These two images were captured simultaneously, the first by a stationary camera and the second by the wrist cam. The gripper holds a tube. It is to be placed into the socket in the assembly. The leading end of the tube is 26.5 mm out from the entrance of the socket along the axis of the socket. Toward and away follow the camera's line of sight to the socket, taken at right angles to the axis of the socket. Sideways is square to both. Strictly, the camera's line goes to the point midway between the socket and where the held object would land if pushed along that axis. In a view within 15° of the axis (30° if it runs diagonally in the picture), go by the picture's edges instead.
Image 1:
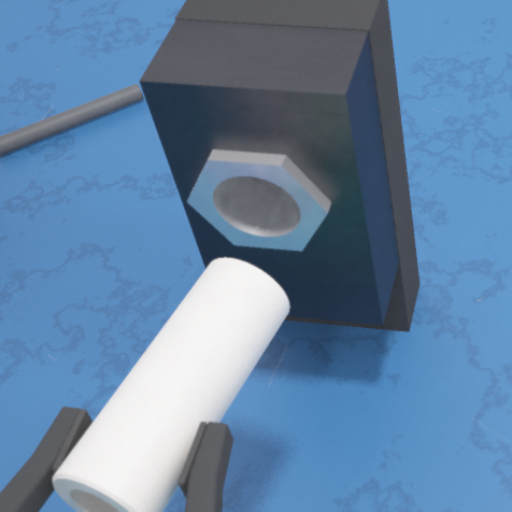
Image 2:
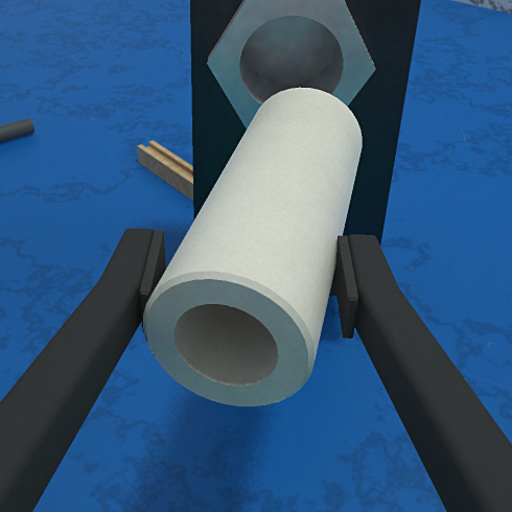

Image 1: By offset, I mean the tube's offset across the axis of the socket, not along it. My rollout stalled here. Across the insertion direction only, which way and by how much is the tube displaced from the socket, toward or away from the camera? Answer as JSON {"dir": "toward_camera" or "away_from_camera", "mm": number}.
{"dir": "away_from_camera", "mm": 8.0}
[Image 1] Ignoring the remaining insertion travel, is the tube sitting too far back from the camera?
Yes.
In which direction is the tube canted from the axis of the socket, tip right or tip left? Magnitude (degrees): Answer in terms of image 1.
right, 12.1 deg
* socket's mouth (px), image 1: (256, 207)
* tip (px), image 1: (248, 289)
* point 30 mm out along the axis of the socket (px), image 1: (228, 277)
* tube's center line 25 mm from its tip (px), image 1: (206, 351)
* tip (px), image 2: (305, 140)
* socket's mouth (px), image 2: (291, 66)
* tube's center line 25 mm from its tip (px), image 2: (287, 187)
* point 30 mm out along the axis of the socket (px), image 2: (295, 110)
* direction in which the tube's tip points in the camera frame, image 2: [0.24, -0.49, 0.84]
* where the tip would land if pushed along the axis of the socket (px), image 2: (300, 99)
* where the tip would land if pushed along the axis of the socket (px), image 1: (271, 228)
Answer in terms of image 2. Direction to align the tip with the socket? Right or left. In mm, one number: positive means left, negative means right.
1.7
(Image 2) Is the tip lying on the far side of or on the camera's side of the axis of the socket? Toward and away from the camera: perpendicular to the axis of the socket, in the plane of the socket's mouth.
far side
